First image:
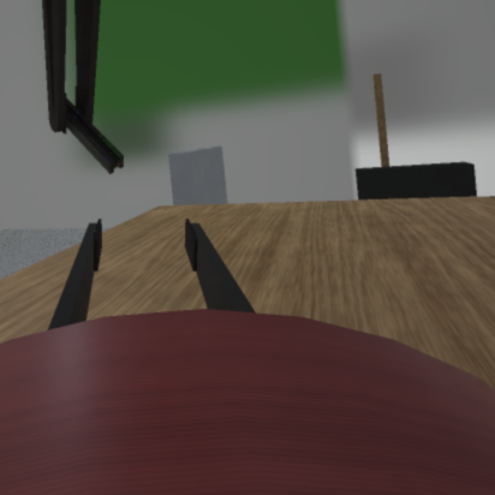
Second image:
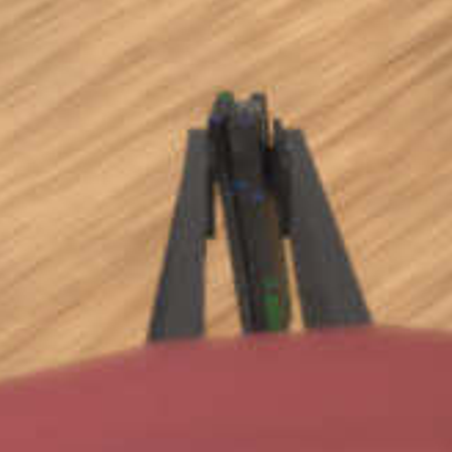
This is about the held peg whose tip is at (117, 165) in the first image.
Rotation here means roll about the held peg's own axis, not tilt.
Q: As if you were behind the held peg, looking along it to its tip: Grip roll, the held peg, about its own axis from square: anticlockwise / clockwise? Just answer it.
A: Clockwise
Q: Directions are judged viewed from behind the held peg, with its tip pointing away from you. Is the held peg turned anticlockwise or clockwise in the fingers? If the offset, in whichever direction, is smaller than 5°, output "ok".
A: Clockwise
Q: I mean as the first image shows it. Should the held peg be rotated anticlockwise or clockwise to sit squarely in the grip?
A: Clockwise
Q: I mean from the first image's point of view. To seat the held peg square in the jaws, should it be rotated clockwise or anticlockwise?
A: Clockwise
